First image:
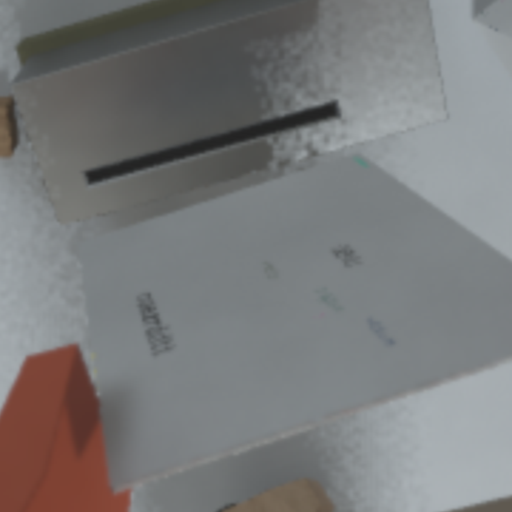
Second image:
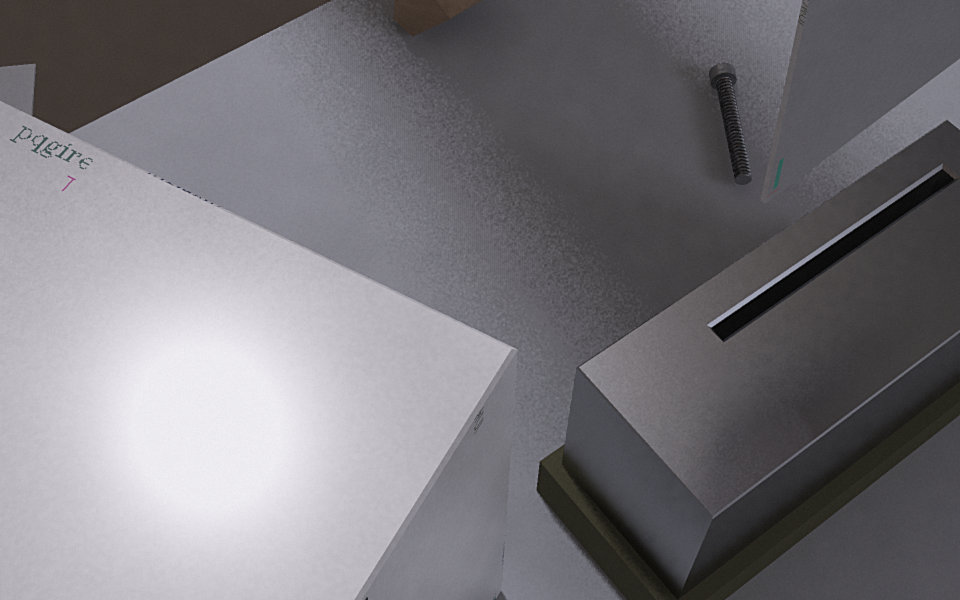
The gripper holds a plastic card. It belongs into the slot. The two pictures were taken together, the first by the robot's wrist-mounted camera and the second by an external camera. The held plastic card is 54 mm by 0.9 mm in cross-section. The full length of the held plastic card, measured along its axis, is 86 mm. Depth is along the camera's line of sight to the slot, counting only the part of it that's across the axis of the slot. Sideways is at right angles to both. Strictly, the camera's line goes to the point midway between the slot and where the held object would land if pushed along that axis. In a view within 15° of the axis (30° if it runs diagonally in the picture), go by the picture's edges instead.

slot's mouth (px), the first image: [210, 144]
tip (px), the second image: [899, 100]
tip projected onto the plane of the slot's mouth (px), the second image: [835, 245]
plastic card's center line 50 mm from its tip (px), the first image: [281, 292]
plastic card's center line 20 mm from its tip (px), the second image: [930, 10]
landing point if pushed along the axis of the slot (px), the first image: [210, 148]
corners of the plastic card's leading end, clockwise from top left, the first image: [84, 240], [351, 154], [352, 158], [86, 244]
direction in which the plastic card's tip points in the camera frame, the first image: [-0.15, -0.38, 0.91]

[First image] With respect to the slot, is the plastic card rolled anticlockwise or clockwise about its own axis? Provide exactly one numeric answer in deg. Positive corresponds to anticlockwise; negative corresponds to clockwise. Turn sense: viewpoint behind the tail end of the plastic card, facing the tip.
0
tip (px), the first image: [219, 199]
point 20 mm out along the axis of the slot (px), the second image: [870, 176]
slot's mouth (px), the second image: [838, 248]
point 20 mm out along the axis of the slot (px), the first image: [214, 170]

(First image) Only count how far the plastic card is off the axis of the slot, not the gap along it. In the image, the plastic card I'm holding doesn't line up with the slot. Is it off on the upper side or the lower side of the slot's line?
lower

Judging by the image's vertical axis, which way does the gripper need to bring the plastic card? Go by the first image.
Up
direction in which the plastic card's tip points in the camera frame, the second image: [0.09, 0.46, 0.88]

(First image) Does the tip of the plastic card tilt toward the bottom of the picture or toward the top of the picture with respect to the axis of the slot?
down

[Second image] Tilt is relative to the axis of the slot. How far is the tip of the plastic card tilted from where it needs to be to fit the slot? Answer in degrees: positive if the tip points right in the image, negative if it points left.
+3°

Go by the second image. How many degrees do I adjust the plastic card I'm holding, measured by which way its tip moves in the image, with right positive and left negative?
-3°

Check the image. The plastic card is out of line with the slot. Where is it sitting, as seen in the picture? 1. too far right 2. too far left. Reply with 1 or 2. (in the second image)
2
